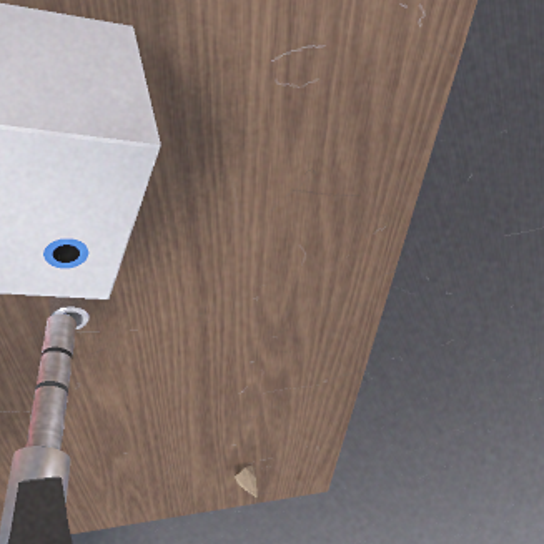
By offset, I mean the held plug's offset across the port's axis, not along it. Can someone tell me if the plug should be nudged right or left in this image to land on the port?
It should be nudged right.

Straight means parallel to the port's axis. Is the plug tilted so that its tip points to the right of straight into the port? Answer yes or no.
yes

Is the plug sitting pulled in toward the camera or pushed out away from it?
Pulled in toward the camera, 3 mm.
